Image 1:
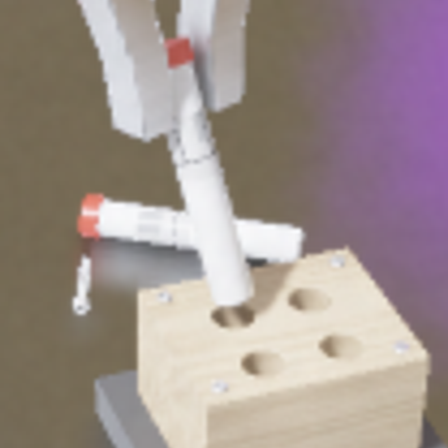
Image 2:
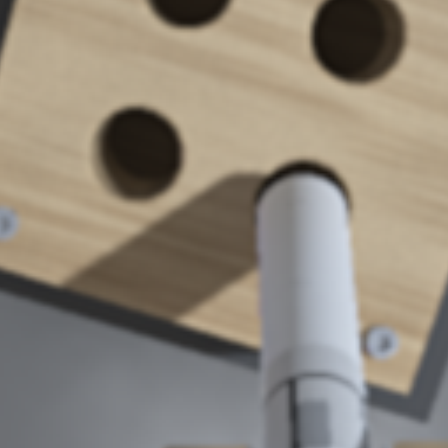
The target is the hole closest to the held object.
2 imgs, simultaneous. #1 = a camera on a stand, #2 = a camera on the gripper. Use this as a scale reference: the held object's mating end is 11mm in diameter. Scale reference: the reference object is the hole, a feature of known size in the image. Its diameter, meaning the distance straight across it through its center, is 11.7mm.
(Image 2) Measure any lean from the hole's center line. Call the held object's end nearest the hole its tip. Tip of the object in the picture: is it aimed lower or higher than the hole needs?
higher

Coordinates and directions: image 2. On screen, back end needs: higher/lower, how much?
Higher, 27°
